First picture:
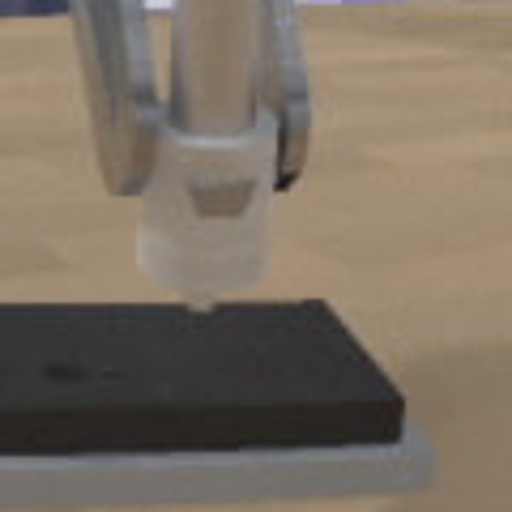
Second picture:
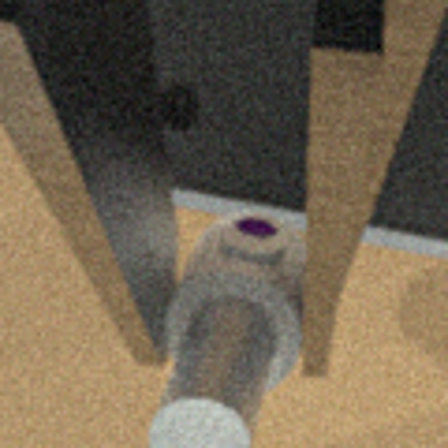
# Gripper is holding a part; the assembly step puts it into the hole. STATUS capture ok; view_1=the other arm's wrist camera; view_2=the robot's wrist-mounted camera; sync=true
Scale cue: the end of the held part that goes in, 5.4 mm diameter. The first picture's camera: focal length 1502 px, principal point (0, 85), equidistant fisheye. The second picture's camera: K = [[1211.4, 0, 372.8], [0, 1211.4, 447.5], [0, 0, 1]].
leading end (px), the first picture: (199, 304)
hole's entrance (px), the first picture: (66, 372)
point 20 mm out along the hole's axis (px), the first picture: (71, 214)
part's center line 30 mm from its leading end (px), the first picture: (214, 51)
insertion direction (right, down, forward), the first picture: [-0.02, 0.98, 0.19]
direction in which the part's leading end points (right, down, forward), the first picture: [0.00, 0.93, 0.37]
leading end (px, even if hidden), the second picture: (258, 252)
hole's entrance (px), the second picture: (178, 107)
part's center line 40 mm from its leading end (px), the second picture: (206, 422)
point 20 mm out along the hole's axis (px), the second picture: (156, 128)
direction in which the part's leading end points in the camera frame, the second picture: [0.04, -0.53, 0.85]
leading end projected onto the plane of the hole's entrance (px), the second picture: (264, 230)
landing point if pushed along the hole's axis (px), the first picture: (192, 413)

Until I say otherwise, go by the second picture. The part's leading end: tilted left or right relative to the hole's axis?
right

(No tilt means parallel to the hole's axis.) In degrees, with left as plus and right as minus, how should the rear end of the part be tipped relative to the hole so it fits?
-4°

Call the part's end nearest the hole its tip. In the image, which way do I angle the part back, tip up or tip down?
Tip down

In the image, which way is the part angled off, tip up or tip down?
Tip up

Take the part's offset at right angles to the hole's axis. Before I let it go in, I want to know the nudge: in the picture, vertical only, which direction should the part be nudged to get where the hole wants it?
Up

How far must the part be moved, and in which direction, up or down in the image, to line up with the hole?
15.5 mm up

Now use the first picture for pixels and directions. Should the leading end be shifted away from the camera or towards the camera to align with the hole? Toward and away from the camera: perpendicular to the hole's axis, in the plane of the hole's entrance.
away
